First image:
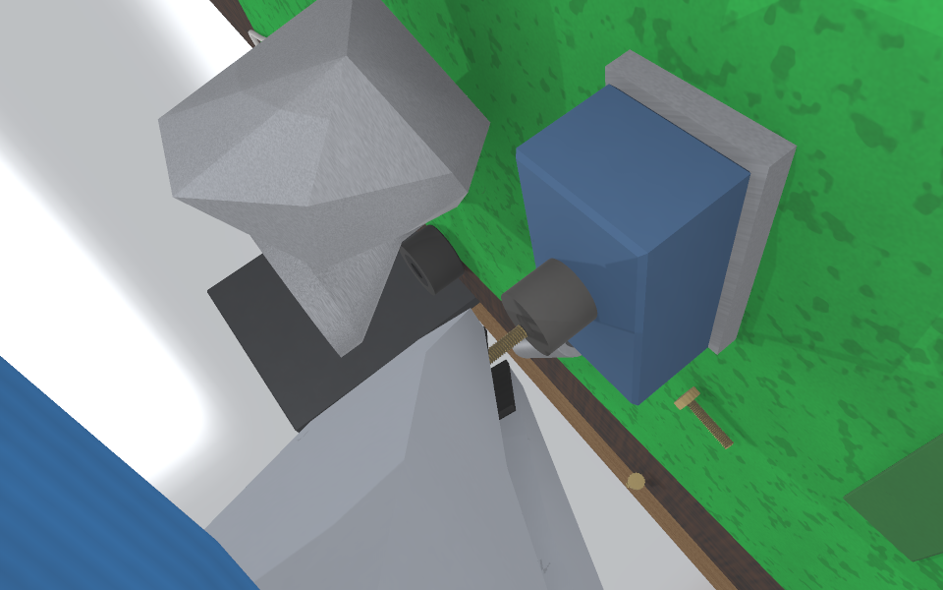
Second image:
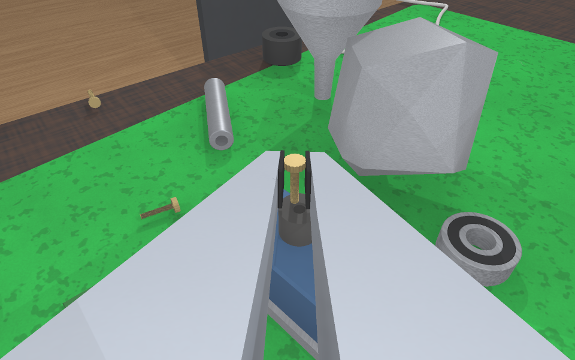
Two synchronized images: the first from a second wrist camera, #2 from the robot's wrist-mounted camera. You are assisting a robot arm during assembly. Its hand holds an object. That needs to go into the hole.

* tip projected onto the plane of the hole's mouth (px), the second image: (294, 201)
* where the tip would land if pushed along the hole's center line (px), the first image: (523, 330)
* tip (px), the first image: (522, 330)

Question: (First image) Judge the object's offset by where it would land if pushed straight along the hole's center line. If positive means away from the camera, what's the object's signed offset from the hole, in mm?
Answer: +3.5 mm

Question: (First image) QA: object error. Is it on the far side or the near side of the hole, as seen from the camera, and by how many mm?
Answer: Far side, 3.5 mm
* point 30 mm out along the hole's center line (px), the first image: (395, 424)
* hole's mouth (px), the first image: (525, 324)
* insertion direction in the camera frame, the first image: [0.79, -0.58, 0.20]
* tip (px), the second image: (294, 201)
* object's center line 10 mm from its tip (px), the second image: (294, 178)
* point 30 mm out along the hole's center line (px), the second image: (301, 134)

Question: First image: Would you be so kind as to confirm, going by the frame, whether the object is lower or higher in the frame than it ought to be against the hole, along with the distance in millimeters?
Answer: Lower, 0.6 mm

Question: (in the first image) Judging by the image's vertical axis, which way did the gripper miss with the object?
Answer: Down
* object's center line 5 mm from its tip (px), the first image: (502, 346)
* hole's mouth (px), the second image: (299, 207)
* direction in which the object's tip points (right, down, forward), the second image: [0.01, 0.78, 0.63]
